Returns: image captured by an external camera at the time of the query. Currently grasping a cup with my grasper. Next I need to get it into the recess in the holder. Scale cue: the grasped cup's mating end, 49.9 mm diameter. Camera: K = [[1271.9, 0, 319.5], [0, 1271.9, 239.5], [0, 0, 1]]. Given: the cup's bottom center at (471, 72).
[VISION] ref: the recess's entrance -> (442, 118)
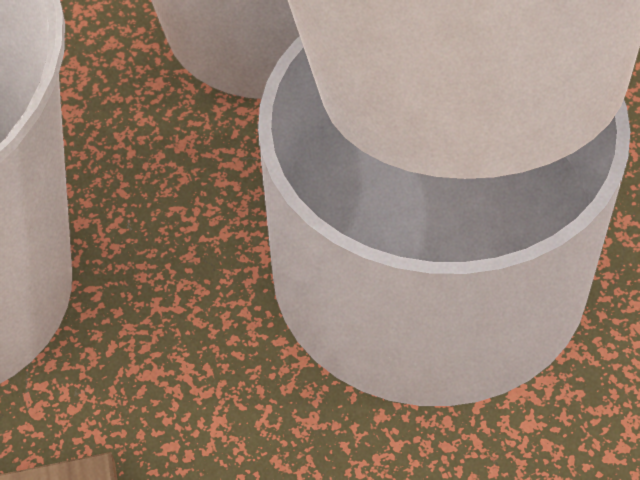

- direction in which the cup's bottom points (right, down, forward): [0.11, 0.68, 0.72]
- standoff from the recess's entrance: 9.1 mm
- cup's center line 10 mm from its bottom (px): (470, 22)
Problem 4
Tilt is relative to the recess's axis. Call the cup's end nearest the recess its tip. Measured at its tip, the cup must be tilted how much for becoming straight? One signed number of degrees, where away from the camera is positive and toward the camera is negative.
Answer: +8°
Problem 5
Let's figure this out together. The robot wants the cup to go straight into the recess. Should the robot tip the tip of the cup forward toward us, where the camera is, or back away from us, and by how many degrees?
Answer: Back away from us, 8 degrees.
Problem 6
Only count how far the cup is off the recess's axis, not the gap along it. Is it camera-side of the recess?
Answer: No.
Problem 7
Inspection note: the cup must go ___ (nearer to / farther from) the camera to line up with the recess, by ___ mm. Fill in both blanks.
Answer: Nearer to, 2.7 mm
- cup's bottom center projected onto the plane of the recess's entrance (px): (467, 108)
